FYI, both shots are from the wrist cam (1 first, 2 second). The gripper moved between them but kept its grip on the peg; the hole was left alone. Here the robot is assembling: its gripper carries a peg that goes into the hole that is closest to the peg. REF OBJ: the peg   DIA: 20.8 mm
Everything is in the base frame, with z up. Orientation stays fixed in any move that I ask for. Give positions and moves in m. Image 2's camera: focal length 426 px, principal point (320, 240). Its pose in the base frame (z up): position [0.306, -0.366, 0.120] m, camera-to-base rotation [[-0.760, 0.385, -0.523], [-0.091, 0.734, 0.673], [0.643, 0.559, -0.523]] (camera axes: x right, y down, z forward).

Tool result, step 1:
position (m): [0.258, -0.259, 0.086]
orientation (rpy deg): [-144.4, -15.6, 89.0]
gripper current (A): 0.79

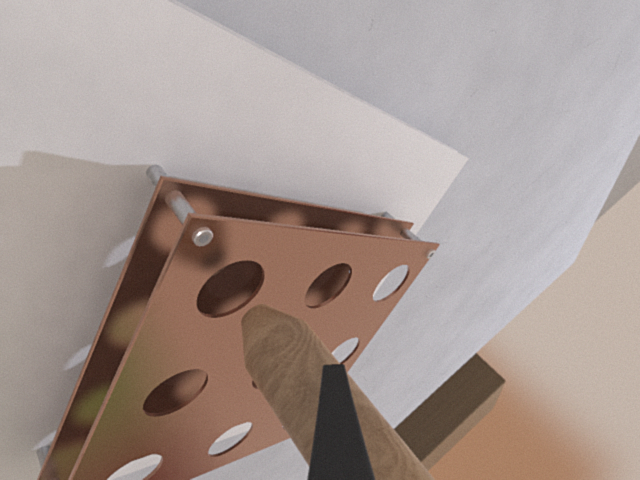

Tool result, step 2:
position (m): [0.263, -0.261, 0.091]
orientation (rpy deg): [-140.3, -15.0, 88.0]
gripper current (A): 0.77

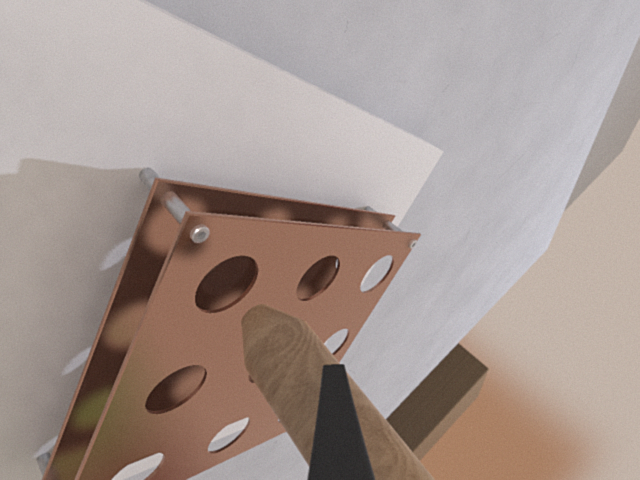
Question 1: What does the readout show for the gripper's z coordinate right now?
0.091

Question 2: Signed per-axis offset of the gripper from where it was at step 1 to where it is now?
[0.005, -0.002, 0.005]
